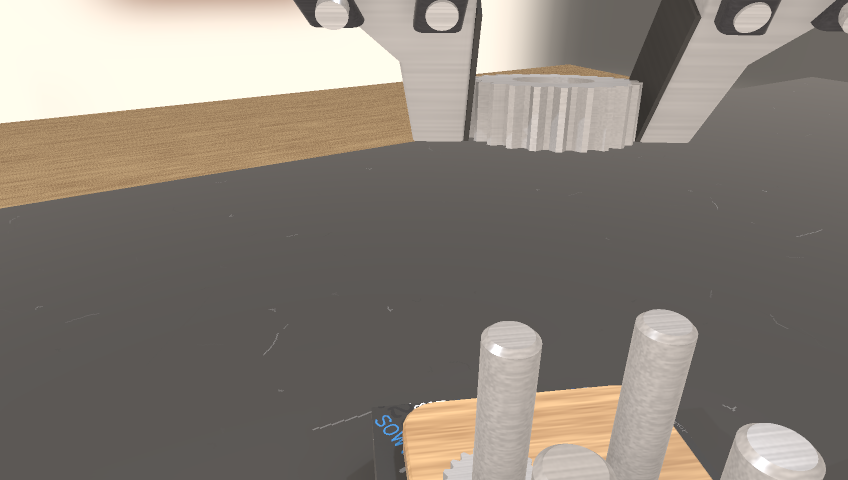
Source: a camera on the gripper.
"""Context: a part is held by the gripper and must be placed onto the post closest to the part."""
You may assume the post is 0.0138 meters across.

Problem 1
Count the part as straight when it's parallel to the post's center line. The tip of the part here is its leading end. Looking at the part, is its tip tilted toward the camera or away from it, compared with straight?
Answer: toward
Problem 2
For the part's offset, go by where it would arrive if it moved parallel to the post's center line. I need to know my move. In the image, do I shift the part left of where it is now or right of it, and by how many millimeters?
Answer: Left of it, 3.2 mm
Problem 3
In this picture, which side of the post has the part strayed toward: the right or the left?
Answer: It has strayed toward the right.
